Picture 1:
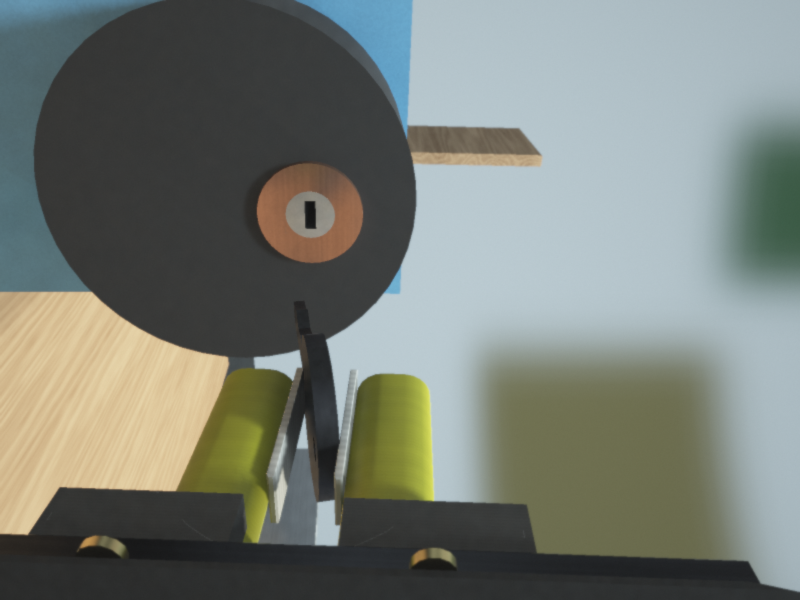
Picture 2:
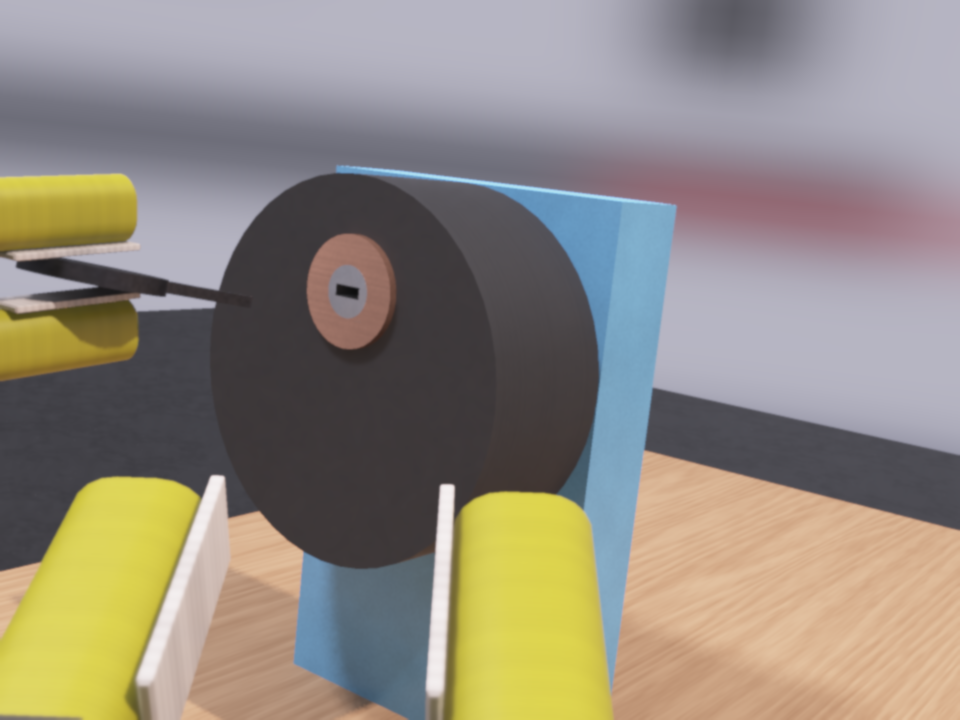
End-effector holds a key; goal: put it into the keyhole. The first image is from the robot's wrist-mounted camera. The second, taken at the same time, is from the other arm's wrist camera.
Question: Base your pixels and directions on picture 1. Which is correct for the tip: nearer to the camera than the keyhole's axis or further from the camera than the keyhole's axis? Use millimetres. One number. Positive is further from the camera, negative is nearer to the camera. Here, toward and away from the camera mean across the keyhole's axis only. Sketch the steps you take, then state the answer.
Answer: Picture 1: tip at [299, 305], keyhole at [310, 215]
Picture 2: tip at [248, 301], keyhole at [347, 291]
Let g be the gap along the axis, d the offset away from picture 1's camera, and s the offset to the right in picture 1
s ≈ 1.0 mm
In picture 1 it looks 20.4 mm out along the axis: 0.36 g + 0.93 d - 0.01 s = 20.4
In picture 2 it looks 21.9 mm out along the axis: 0.7 g - 0.67 d - 0.25 s = 21.9
Solving: g = 38.4 mm, d = 7.1 mm
Answer: +7.1

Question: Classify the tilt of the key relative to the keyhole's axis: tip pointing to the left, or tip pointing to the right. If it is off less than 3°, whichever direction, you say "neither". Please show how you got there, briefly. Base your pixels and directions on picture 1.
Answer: Tip at [299, 305]
50 mm back along its center line: [326, 452]
If it were straight, that would be at [274, 457]
The difference has a component of 50.0 px to the right
At about 6.37 px/mm, that's 50.0 / 6.37 = 7.8 mm
Its tail end leans asin(7.8 / 50) = 9° that way, so its tip points to the left
Answer: left
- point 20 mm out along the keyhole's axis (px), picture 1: [305, 243]
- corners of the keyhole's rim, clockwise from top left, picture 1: [304, 201], [315, 201], [316, 228], [305, 228]
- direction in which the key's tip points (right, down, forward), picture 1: [-0.23, -0.47, 0.85]
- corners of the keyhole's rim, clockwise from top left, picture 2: [336, 283], [359, 288], [358, 300], [335, 295]
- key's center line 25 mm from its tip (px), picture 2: [157, 285]
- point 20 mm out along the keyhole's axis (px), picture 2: [288, 293]
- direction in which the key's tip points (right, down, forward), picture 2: [0.59, 0.10, 0.80]
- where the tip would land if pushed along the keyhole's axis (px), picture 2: [368, 297]
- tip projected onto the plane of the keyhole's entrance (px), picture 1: [309, 239]

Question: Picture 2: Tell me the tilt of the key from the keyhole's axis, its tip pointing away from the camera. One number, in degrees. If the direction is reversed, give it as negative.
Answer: +1
